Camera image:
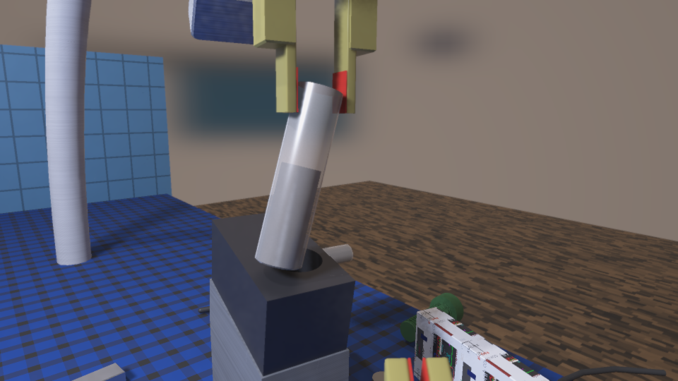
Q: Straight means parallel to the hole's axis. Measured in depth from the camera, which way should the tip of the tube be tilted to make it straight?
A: Away from the camera

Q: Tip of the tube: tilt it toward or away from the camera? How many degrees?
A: Away, 18°

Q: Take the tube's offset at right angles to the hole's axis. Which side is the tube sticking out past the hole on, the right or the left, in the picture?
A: left

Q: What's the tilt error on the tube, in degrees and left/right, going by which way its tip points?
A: 9° left

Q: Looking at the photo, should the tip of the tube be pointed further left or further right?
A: It should be pointed further right.

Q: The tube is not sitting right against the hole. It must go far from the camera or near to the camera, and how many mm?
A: Far from the camera, by 17 mm.

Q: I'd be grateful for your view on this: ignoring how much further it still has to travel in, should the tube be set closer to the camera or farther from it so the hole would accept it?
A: farther
